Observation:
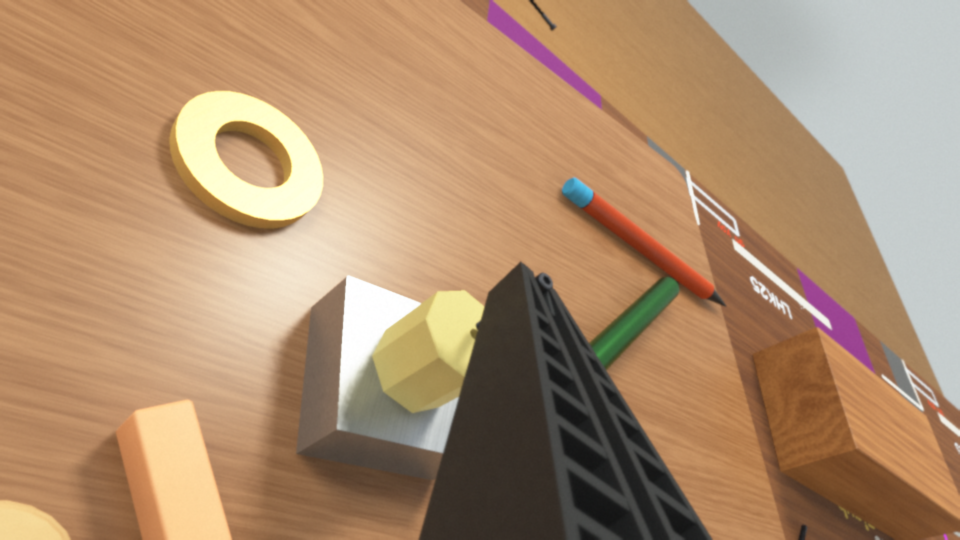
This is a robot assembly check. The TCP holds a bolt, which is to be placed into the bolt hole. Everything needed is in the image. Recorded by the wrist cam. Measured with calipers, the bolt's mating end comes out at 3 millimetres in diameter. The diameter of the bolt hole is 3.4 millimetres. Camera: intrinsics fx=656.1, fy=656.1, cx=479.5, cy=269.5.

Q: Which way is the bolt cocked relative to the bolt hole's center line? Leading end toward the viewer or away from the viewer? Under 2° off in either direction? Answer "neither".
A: neither
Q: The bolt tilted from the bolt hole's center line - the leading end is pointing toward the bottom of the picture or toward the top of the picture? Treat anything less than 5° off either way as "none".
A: none
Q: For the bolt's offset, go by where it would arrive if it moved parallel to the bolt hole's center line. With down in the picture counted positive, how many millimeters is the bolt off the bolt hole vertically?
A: -0.9 mm
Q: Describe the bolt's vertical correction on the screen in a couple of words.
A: Move it down
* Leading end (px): (479, 327)
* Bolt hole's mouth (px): (474, 334)
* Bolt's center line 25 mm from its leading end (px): (543, 282)
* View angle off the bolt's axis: 49°
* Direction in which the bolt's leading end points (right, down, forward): [-0.62, 0.49, 0.62]
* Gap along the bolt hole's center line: 2.9 mm
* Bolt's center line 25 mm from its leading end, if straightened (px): (546, 285)
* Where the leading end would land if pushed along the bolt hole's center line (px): (472, 331)
